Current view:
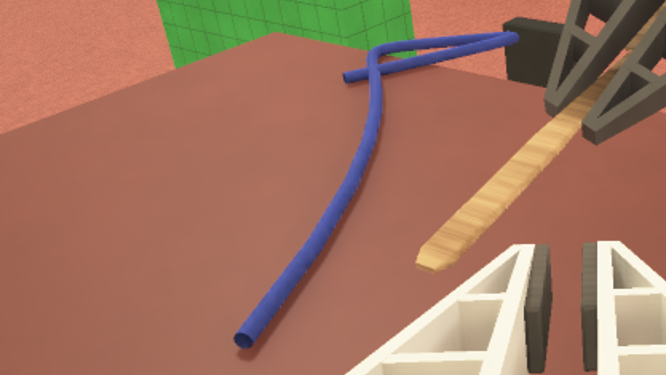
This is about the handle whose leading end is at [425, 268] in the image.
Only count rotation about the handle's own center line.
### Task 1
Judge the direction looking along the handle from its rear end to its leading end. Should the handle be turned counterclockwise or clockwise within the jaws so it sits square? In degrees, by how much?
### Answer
counterclockwise, 18 degrees
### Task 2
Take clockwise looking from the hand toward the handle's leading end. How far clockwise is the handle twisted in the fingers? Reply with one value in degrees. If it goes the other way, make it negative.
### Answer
18
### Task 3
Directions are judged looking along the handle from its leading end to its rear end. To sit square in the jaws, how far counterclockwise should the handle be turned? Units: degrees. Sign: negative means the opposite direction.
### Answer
-18
